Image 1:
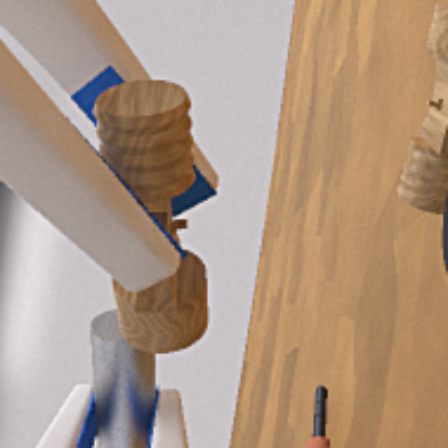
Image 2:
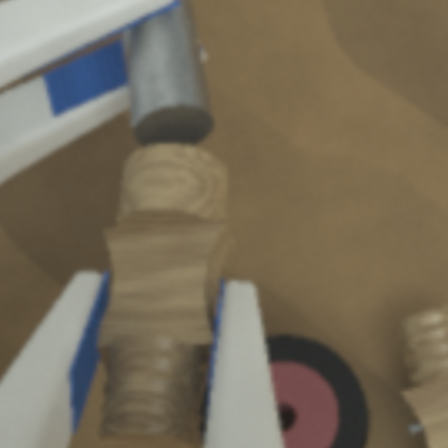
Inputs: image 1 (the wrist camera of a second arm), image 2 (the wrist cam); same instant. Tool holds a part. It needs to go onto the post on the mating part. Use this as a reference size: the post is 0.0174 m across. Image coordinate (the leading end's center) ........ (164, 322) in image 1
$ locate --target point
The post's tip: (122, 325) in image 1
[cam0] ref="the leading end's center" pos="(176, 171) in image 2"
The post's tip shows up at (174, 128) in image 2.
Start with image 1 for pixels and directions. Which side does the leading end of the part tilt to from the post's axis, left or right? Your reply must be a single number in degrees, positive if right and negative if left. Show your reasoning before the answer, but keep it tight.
Leading end at (164, 322)
50 mm back along its center line: (146, 149)
If it were straight, that would be at (167, 131)
The difference has a component of 21.7 px left
At about 4.61 px/mm, that's 21.7 / 4.61 = 4.7 mm
Its rear end leans asin(4.7 / 50) = 5° that way, so its leading end points right
Answer: 5
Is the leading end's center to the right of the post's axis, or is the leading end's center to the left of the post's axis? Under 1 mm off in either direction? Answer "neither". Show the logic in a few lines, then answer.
Leading end at (164, 322), post at (122, 325)
Gap along the axis ≈ 3.6 mm
Pushed straight on, it lands at (163, 334)
Its miss has a component of 41.0 px right
Scale that way ≈ 3.8 px/mm
Offset = 41.0 / 3.8 = 10.8 mm
Answer: right
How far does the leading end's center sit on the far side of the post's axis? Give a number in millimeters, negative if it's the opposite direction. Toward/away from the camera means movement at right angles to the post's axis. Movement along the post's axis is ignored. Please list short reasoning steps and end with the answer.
Image 1: leading end at (164, 322), post at (122, 325)
Image 2: leading end at (176, 171), post at (174, 128)
Let g be the gap along the axis, d the offset away from image 1's camera, and s the offset to the right in image 1
s ≈ 10.8 mm
In image 1 it looks 0.5 mm out along the axis: 0.85 g + 0.52 d - 0.02 s = 0.5
In image 2 it looks -1.0 mm across the axis (right is positive): 0.95 d + 0.31 s = -1.0
Solving: g = 3.6 mm, d = -4.6 mm
Answer: -4.6
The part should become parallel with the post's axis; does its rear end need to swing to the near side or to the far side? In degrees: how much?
12 deg to the far side
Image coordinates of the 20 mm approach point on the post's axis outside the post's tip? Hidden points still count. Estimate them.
(121, 256)
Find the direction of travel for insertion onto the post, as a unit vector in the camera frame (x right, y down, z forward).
[-0.03, 0.85, 0.53]
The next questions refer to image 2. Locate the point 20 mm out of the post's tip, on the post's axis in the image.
(187, 210)
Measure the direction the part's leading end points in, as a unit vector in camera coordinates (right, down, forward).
[0.05, -0.86, 0.52]
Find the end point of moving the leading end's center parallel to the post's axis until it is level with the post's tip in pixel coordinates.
(174, 157)
